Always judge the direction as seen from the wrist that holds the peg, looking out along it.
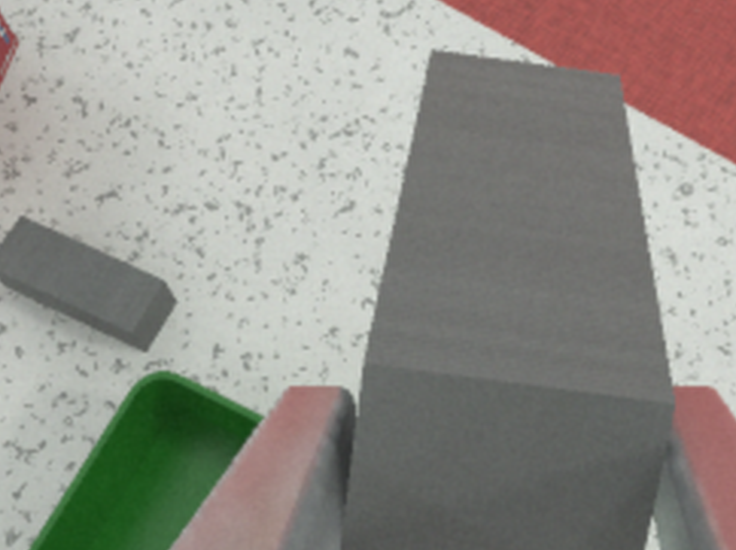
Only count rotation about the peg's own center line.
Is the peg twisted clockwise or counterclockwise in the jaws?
Clockwise
